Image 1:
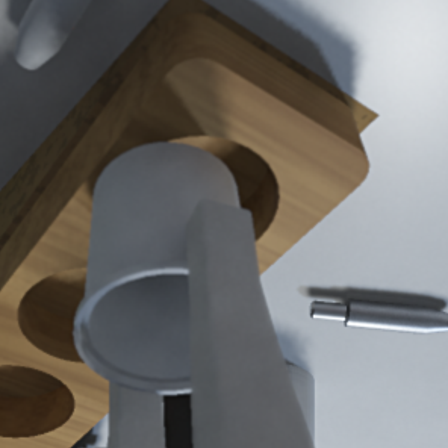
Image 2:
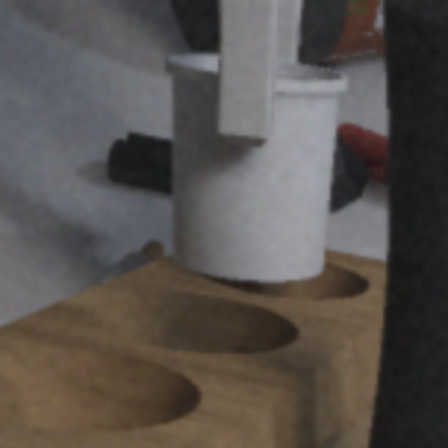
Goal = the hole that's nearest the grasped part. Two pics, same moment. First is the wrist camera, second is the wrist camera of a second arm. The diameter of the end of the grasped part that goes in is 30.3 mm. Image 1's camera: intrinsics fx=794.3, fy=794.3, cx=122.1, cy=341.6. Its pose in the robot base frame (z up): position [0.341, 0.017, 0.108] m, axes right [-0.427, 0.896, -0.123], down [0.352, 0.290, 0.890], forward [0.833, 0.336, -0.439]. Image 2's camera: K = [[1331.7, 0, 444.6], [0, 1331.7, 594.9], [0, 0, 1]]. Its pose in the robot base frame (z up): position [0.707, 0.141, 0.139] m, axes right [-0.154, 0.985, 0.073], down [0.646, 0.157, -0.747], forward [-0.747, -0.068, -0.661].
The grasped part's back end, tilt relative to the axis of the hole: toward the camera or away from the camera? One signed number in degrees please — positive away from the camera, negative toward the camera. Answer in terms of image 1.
-1
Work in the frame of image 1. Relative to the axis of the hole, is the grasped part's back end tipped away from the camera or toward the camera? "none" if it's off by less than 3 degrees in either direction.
none
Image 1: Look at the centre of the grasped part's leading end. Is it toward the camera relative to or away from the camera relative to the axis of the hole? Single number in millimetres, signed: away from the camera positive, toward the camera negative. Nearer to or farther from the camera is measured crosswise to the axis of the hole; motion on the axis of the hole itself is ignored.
-3.6
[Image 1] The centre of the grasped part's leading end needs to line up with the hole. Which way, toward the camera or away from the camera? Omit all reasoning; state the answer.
Away
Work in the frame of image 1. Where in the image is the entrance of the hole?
(194, 206)
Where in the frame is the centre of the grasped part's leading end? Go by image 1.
(165, 202)
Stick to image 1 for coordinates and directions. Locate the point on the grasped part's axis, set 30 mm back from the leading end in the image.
(169, 307)
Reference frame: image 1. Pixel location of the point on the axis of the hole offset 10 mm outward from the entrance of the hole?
(198, 238)
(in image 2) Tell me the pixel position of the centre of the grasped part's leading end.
(248, 261)
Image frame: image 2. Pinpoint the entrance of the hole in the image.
(282, 274)
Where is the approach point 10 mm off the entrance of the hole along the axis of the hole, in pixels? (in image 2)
(286, 225)
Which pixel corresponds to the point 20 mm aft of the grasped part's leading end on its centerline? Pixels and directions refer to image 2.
(253, 160)
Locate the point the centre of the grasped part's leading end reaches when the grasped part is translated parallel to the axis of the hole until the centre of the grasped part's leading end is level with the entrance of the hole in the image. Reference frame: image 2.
(248, 269)
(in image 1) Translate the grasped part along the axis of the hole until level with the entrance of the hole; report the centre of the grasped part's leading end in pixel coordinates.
(164, 197)
